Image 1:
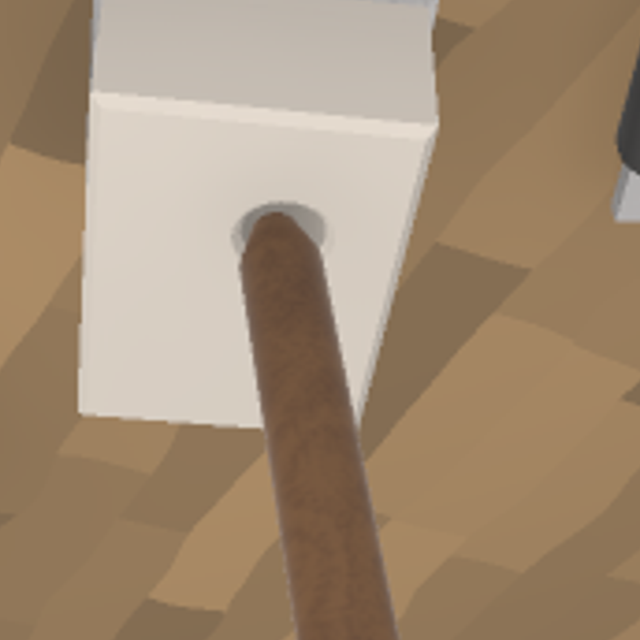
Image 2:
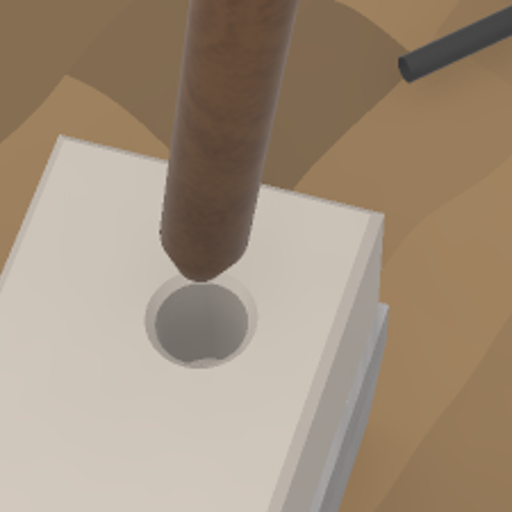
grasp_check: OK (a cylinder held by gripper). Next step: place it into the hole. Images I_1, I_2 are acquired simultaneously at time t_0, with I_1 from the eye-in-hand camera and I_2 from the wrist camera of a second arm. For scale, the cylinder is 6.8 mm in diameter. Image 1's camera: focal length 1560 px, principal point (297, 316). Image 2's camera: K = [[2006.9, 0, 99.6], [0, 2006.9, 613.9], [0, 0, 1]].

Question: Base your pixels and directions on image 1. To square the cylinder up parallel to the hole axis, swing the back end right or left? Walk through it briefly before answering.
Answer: Tip at (274, 228)
30 mm back along its center line: (328, 532)
If it were straight, that would be at (270, 537)
The difference has a component of 58.5 px right
At about 14.38 px/mm, that's 58.5 / 14.38 = 4.1 mm
Its back end leans asin(4.1 / 30) = 8° that way, so its tip points left
Answer: left
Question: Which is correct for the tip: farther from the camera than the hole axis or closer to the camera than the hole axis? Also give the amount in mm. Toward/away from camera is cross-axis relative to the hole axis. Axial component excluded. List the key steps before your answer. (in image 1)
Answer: Image 1: tip at (274, 228), hole at (283, 238)
Image 2: tip at (199, 261), hole at (201, 318)
Let g be the gap along the axis, d the offset away from image 1's camera, and s the offset to the right in image 1
s ≈ -0.8 mm
In image 1 it looks -0.8 mm out along the axis: 0.72 g + 0.69 d = -0.8
In image 2 it looks 4.4 mm out along the axis: 0.5 g - 0.83 d - 0.25 s = 4.4
Solving: g = 2.4 mm, d = -3.6 mm
Answer: closer, 3.6 mm
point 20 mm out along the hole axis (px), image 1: (281, 427)
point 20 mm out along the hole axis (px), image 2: (187, 172)
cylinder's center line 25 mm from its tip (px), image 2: (232, 66)
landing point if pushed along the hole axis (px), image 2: (201, 277)
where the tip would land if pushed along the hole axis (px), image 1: (274, 208)
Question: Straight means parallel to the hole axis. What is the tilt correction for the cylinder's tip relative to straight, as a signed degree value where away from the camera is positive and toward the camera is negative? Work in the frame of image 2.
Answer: -2°
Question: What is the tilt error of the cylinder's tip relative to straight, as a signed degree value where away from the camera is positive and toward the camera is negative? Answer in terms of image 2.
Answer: +2°
